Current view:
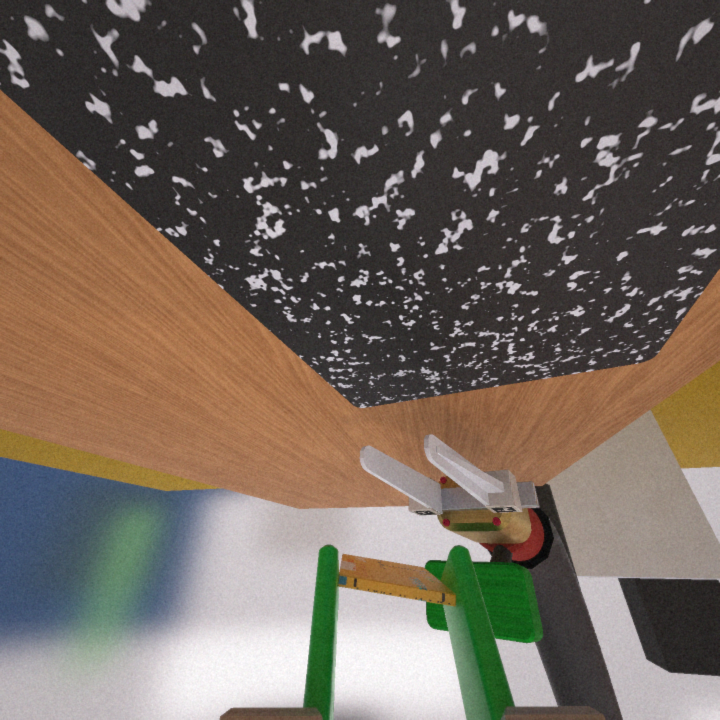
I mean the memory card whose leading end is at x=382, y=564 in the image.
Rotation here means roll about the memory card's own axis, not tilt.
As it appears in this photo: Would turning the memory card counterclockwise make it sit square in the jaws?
yes

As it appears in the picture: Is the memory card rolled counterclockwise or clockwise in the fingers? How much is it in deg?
8° clockwise
